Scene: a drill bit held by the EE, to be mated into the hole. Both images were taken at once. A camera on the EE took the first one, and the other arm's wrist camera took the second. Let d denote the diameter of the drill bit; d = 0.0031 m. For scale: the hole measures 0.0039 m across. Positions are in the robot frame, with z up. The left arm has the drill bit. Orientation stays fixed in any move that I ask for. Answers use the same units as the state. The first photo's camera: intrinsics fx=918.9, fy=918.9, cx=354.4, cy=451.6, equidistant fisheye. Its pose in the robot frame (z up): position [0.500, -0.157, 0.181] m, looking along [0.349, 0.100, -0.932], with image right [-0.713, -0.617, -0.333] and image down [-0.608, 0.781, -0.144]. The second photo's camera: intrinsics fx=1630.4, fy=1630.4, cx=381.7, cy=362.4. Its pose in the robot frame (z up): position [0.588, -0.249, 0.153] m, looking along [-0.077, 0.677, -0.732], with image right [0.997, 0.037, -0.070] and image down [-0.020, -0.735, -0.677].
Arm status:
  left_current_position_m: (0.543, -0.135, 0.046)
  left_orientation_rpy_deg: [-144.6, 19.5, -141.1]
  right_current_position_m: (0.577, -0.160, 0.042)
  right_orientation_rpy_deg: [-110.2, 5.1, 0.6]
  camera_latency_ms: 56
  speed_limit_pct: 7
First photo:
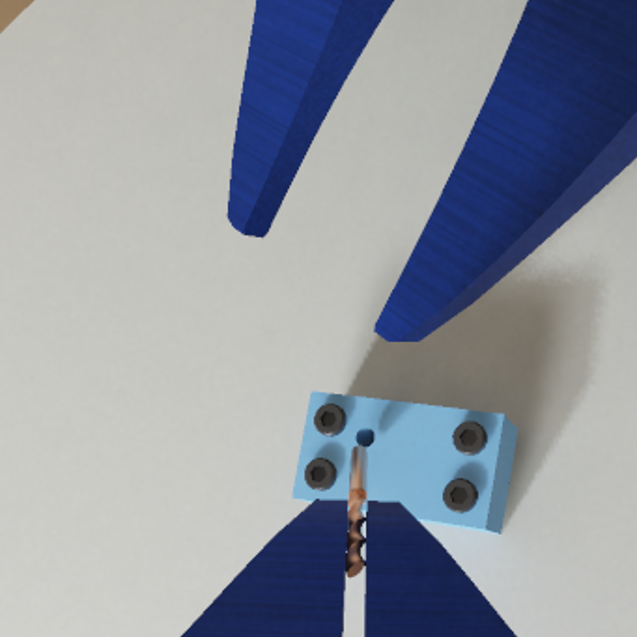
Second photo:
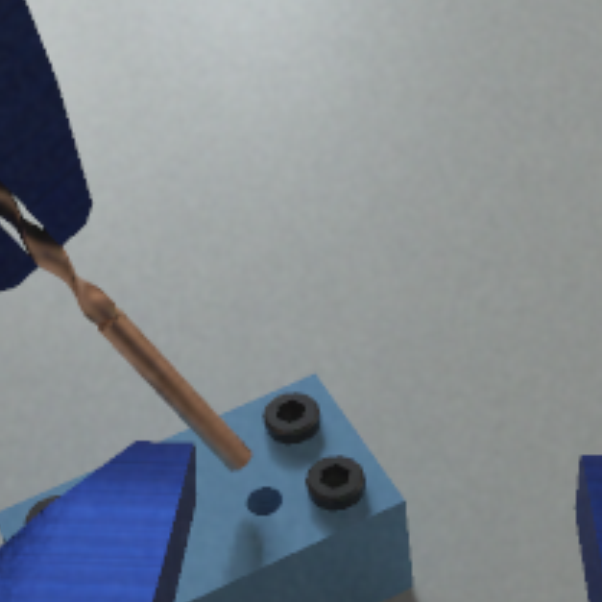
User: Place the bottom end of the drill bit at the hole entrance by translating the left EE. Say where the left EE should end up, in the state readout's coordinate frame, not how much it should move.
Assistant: (0.545, -0.138, 0.043)
